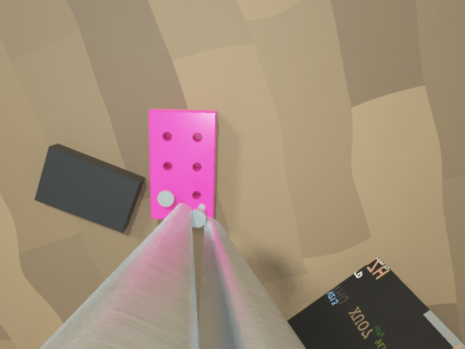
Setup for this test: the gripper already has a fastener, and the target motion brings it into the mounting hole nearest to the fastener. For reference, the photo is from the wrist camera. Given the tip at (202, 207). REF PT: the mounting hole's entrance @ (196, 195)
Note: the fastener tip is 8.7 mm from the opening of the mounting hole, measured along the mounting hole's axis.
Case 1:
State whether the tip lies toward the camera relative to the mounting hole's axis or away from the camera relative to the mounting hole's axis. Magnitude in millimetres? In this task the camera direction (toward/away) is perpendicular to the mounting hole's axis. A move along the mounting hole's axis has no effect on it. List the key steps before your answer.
Tip at (202, 207), mounting hole at (196, 195)
Gap along the axis ≈ 8.7 mm
Pushed straight in, it lands at (202, 201)
Its miss has a component of 4.3 px away from the camera
Scale that way ≈ 2.16 px/mm
Offset = 4.3 / 2.16 = 2.0 mm
Answer: Away, 2.0 mm
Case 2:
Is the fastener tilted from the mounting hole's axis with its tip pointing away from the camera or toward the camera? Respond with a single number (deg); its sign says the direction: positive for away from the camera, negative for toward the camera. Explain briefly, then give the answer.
If it were straight, the fastener would be seen about 18° from end-on
It's seen about 18° from end-on
Its back end leans 18 - 18 = 0°
Answer: 0
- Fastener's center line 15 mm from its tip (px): (197, 218)
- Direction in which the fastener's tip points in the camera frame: [0.10, -0.24, 0.97]
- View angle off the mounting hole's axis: 17°
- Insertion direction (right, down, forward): [0.02, -0.28, 0.96]
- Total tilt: 5°
